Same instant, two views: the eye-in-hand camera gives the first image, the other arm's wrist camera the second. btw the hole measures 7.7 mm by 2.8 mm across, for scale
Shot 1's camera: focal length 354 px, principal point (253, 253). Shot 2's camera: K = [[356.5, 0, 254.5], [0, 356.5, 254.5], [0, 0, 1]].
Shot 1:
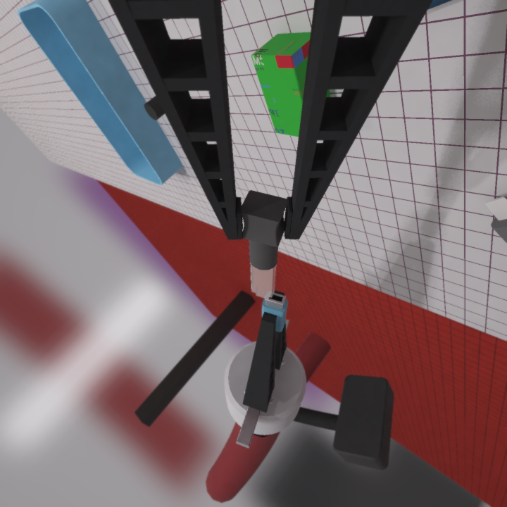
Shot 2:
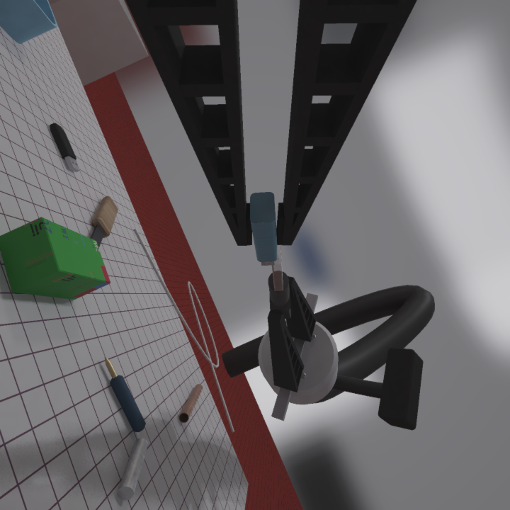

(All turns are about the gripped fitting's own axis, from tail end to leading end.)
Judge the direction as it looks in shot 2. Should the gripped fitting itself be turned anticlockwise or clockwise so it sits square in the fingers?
clockwise
